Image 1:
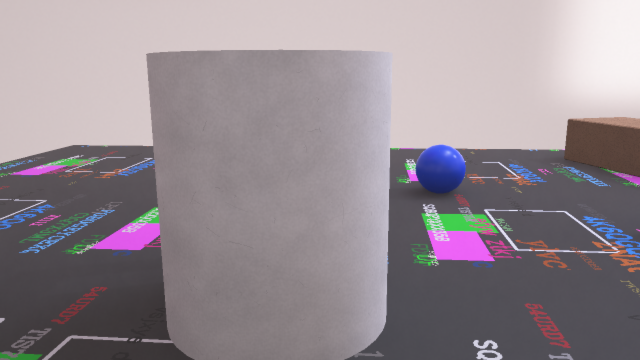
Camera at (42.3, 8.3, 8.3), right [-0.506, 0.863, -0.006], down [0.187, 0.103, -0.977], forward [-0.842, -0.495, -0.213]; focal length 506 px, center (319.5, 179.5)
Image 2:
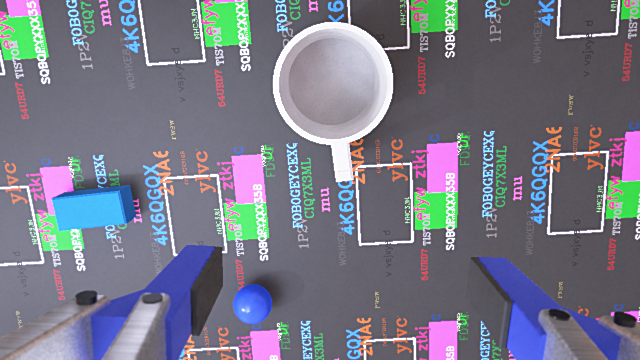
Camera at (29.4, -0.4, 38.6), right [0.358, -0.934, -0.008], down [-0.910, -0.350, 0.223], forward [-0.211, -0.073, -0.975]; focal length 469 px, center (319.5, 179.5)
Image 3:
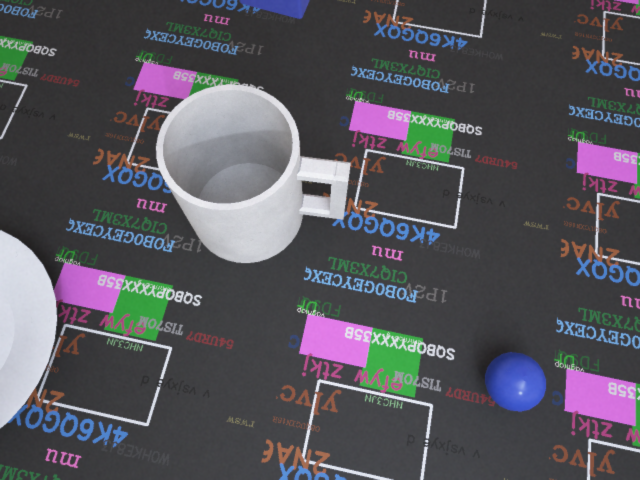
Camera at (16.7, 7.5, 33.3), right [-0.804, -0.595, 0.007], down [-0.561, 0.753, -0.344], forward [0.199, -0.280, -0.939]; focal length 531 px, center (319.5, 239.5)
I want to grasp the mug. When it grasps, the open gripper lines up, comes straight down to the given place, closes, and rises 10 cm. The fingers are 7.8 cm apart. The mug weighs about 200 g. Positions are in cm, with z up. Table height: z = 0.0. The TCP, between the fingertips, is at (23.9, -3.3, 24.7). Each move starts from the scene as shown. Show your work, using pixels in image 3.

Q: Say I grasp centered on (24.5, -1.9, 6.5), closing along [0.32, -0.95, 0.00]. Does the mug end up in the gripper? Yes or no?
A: Open fingertips: (280, 262) and (324, 140)
Their height above the table: 6.5 cm
Way in: clear.
The fingers overlap it by 2.2 cm from their tips.
Width at the pads: 1.2 cm
Once gripped, the pads press on it head-on.
Weight: about 200 g
Center of mass: (250, 187), 3.6 cm horizontally from the middle of where it's gripped
The pads can hold that.
Answer: Yes

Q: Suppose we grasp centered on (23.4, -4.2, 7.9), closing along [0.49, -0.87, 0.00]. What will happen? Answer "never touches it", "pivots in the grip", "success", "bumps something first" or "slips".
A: Open fingertips: (336, 234) and (352, 105)
Their height above the table: 7.9 cm
Way in: clear.
Between the pads: nothing. They close 0.4 cm short of it.
Answer: never touches it

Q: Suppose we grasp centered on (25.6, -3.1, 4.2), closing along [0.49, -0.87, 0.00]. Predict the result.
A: Open fingertips: (292, 251) and (310, 134)
Their height above the table: 4.2 cm
Way in: clear.
The fingers overlap it by 4.5 cm from their tips.
Width at the pads: 2.7 cm
Once gripped, the pads press on it head-on.
Weight: about 200 g
Center of mass: (250, 187), 2.9 cm horizontally from the middle of where it's gripped
The pads can hold that.
Answer: It's held firmly, and lifts cleanly.
